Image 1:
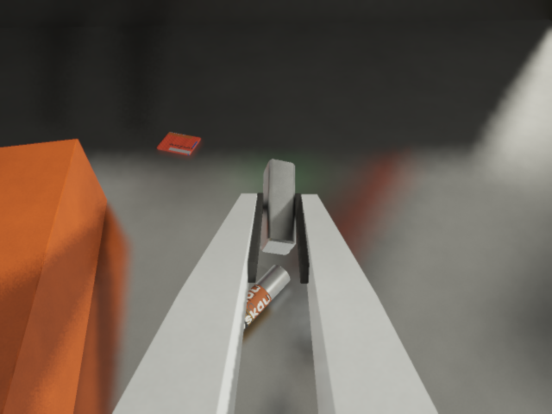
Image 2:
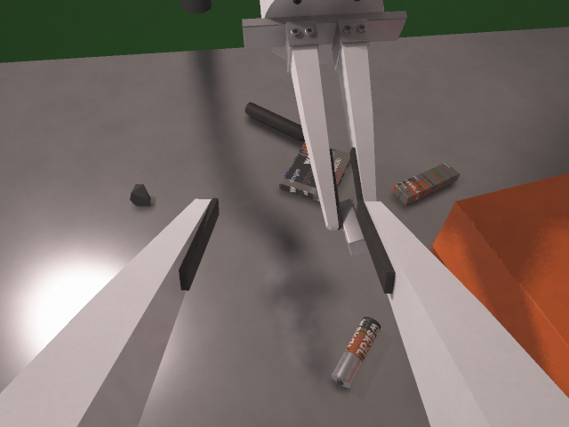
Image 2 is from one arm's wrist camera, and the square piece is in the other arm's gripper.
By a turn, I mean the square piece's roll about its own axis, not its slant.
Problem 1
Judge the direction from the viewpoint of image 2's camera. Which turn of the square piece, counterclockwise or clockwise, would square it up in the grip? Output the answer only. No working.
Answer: clockwise
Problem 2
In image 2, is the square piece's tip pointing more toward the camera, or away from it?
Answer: toward
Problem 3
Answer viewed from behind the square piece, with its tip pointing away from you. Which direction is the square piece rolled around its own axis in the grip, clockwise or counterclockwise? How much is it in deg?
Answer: clockwise, 17°
